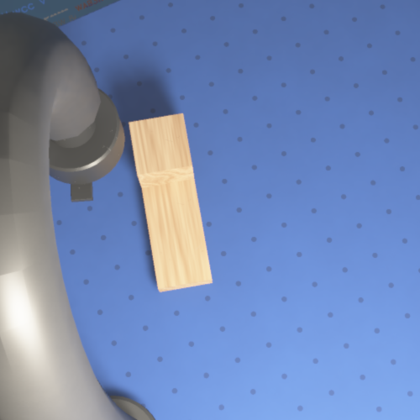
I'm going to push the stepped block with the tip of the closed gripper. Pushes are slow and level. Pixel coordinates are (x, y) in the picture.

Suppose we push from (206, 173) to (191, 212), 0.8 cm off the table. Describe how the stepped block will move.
It slides, and turns clockwise by about 10° (seen from above).
